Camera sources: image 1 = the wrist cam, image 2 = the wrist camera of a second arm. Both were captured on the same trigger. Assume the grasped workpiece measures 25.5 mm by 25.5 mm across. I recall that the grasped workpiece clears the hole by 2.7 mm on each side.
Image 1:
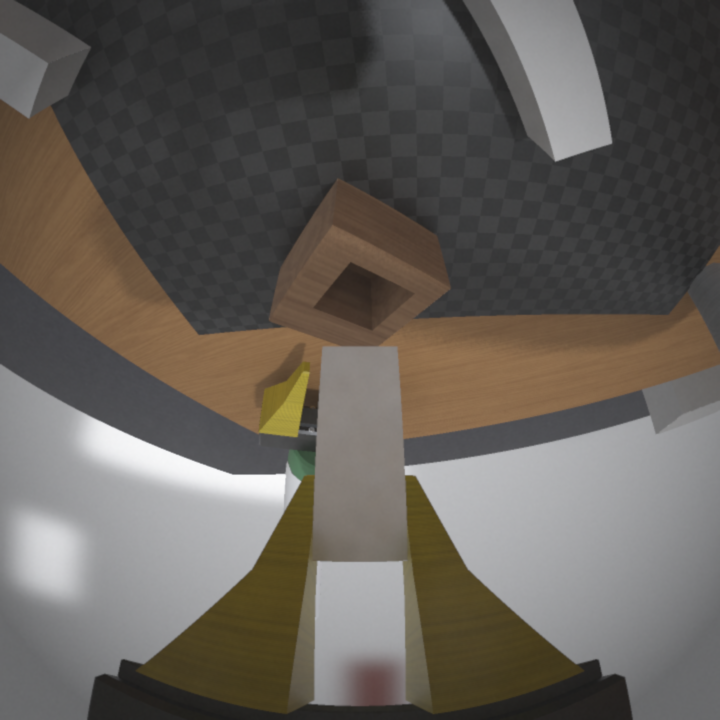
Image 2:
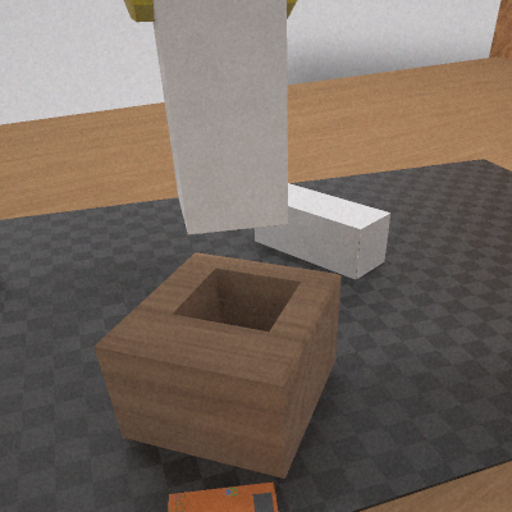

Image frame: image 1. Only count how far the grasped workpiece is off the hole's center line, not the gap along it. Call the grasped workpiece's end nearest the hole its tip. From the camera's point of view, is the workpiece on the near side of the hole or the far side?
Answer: The far side.
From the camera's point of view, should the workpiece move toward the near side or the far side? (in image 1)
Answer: Toward the near side.
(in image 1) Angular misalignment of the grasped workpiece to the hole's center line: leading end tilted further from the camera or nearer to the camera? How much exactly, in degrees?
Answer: 0°
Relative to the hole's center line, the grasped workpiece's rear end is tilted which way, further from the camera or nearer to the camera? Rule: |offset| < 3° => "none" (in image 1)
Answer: none
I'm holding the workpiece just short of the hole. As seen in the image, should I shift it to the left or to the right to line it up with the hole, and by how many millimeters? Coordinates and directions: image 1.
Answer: To the right, 1.2 mm
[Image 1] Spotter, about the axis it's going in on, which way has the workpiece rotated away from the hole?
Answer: Counterclockwise
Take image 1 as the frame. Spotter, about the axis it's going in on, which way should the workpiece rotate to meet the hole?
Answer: Clockwise
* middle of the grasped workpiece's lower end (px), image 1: (359, 365)
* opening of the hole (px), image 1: (362, 300)
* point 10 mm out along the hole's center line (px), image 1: (362, 319)
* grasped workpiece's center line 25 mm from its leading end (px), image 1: (359, 428)
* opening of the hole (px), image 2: (239, 297)
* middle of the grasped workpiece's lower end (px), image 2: (230, 211)
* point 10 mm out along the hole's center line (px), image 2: (237, 267)
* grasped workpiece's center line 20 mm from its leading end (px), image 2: (224, 130)
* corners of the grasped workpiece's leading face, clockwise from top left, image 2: (178, 199), (266, 191), (288, 224), (188, 234)
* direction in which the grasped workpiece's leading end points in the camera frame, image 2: [0.00, 0.77, 0.64]
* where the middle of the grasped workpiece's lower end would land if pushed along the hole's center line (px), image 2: (238, 303)
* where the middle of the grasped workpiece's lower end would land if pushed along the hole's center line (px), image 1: (359, 306)
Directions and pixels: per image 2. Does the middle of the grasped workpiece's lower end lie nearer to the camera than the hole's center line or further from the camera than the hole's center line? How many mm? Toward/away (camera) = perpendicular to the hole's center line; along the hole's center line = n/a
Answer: 3.9 mm nearer
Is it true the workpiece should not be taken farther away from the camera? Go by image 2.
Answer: No
